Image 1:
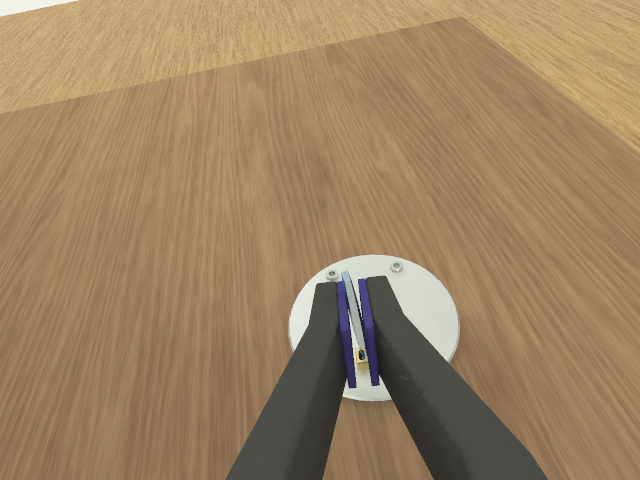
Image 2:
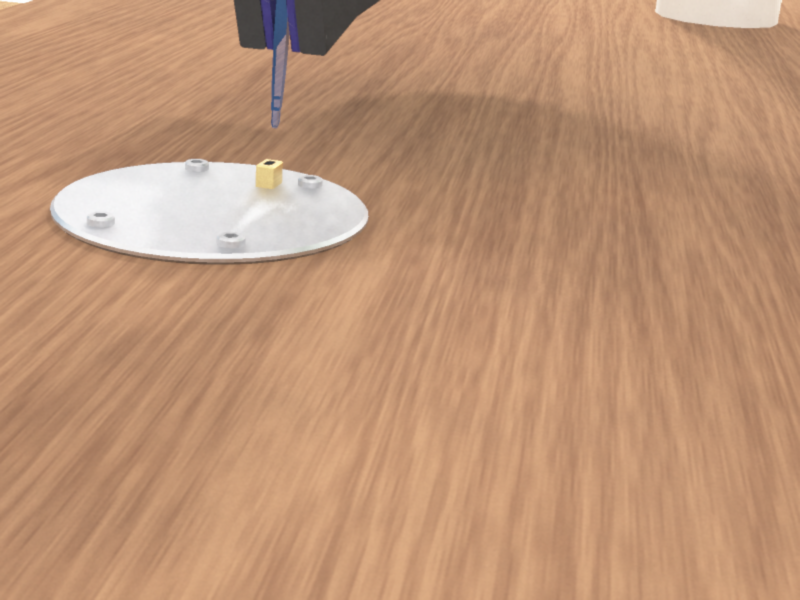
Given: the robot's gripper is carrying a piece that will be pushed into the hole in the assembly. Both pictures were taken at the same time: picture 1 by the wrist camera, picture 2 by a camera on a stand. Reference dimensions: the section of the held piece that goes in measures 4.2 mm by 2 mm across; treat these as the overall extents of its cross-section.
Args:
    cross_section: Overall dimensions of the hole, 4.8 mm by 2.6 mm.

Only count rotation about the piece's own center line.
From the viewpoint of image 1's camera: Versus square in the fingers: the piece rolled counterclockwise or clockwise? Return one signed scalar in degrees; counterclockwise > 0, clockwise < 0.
11.6
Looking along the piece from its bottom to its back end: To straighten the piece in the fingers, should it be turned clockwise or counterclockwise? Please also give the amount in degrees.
Counterclockwise, 11.6 deg
